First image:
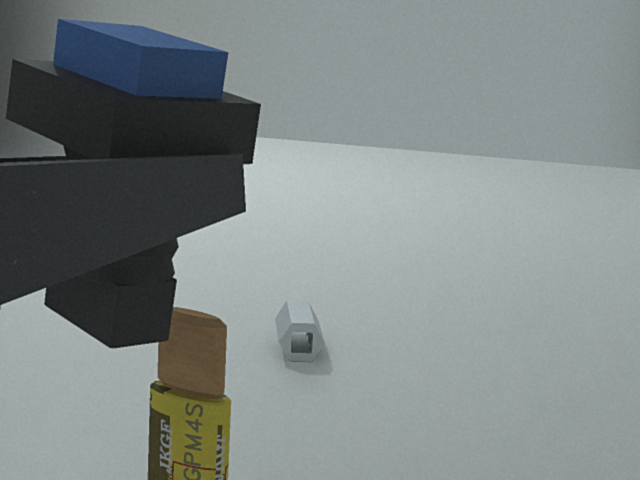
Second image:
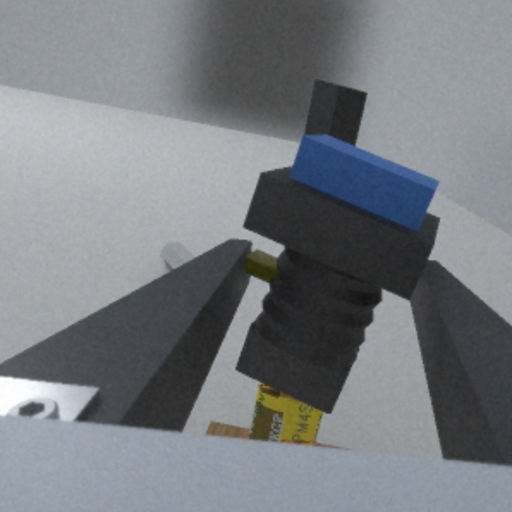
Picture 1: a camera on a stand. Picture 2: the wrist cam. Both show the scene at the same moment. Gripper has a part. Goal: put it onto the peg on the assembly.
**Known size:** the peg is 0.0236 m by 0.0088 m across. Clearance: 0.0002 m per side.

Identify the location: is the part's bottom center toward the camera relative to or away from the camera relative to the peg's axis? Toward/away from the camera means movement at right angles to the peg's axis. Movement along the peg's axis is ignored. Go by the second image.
toward

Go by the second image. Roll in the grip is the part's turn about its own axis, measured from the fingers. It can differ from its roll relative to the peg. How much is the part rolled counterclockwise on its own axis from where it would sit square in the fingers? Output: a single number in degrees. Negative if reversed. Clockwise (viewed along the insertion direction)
-12

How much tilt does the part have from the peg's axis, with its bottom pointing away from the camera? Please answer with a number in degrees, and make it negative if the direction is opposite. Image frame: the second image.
-1

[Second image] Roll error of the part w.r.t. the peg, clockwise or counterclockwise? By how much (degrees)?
clockwise, 13 degrees

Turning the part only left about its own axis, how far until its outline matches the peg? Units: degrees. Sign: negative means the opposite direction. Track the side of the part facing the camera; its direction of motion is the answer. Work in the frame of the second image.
-13

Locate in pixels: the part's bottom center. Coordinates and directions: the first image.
[105, 322]

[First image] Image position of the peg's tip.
[192, 312]

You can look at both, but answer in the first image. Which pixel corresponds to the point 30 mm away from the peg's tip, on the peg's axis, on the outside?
[196, 206]

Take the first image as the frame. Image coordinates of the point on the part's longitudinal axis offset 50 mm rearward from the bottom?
[129, 131]

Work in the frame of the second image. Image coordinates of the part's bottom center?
[290, 379]

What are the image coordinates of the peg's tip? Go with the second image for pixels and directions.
[304, 341]

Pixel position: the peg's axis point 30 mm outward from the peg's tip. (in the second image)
[321, 268]

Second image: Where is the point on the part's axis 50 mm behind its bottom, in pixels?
[345, 238]

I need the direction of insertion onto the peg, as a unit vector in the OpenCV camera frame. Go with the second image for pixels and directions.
[-0.22, 0.91, 0.35]

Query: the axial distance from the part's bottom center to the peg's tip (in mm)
2.9 mm

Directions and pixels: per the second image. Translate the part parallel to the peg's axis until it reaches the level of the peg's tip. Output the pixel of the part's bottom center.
[288, 386]

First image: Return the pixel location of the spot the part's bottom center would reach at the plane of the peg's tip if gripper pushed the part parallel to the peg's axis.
[105, 333]
